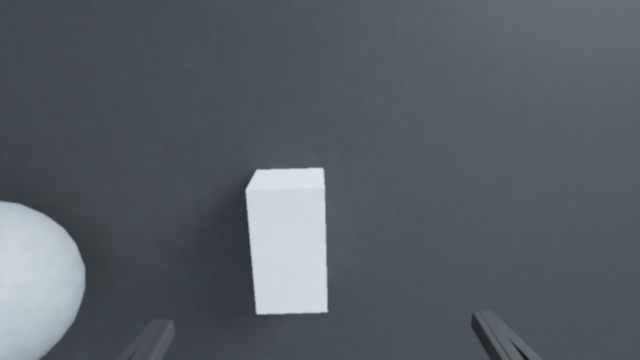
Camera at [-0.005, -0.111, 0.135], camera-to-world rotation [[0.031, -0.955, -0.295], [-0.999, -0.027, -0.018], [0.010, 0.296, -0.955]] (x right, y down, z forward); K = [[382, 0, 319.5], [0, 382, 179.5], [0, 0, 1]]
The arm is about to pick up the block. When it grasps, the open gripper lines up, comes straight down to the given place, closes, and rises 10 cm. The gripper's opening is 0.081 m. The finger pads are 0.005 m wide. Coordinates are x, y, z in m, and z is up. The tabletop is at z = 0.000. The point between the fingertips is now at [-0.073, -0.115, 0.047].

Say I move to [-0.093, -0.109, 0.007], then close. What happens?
The fingers miss it, and close on air.

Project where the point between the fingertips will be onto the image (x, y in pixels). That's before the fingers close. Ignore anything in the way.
[304, 298]

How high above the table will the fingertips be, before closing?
0.007 m
